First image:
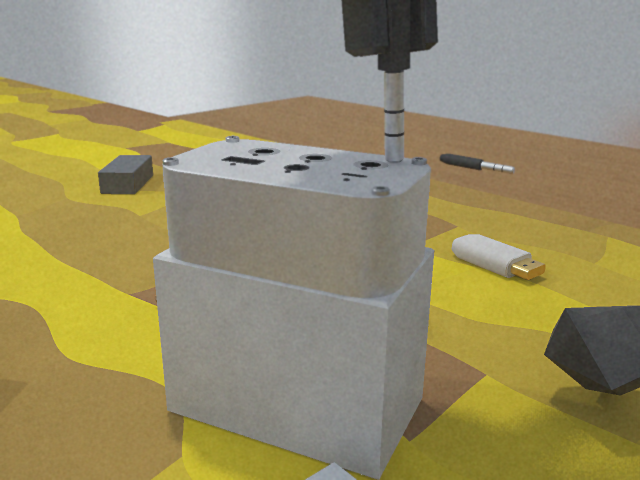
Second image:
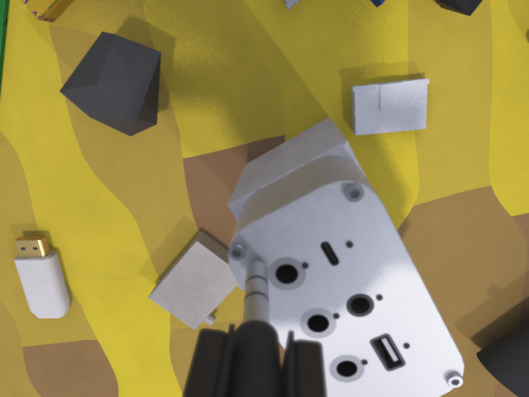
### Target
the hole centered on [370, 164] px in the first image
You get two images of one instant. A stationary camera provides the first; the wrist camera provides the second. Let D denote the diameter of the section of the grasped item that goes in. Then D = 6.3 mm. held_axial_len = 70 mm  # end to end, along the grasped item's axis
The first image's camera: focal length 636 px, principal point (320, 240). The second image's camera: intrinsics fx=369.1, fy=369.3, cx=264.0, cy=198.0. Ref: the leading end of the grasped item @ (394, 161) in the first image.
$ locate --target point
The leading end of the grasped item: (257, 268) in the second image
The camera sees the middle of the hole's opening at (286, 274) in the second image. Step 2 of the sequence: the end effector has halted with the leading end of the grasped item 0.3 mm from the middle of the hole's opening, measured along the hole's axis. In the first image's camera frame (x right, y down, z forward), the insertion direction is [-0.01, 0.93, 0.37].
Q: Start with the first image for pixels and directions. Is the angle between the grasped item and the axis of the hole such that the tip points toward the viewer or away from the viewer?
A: Away

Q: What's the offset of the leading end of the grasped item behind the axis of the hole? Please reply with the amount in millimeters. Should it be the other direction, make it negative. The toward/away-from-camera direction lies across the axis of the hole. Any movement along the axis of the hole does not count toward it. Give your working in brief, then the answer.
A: The first image: tip at (394, 161), hole at (370, 164)
The second image: tip at (257, 268), hole at (286, 274)
Let g be the gap along the axis, d the offset away from the first image's camera, and s the offset to the right in the first image
s ≈ 7.7 mm
In the first image it looks 1.4 mm out along the axis: 0.97 g + 0.25 d = 1.4
In the second image it looks -8.8 mm across the axis (right is positive): -0.65 d - 0.76 s = -8.8
Solving: g = 0.3 mm, d = 4.5 mm
=> 4.5

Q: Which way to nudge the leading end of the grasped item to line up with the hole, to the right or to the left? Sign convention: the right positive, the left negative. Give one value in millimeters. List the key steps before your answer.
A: Tip at (394, 161), hole at (370, 164)
Gap along the axis ≈ 0.3 mm
Pushed straight in, it lands at (394, 162)
Its miss has a component of 23.6 px to the right
Scale that way ≈ 3.06 px/mm
Offset = 23.6 / 3.06 = 7.7 mm
=> -7.7
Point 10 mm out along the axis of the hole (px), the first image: (371, 134)
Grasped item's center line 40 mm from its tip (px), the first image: (393, 35)
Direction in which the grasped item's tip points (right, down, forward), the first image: [0.05, 0.91, 0.40]
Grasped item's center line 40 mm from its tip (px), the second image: (255, 375)
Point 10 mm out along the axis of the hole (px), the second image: (286, 293)
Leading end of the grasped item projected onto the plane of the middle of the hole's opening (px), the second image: (257, 268)
